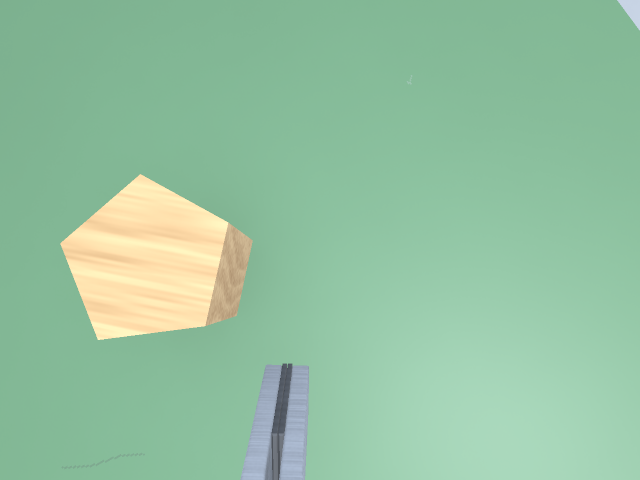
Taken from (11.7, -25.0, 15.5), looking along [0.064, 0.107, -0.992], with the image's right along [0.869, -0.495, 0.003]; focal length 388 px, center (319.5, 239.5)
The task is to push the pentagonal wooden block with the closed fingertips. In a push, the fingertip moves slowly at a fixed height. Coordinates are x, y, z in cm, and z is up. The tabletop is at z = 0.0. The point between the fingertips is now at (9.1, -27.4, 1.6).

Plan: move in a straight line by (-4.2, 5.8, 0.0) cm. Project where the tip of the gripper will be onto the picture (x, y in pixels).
(105, 299)

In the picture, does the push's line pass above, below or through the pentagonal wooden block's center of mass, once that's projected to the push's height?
Below it

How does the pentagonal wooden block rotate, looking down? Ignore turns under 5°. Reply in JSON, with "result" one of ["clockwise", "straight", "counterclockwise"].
{"result": "clockwise"}

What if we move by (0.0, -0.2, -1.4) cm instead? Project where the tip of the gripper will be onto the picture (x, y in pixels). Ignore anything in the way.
(293, 382)
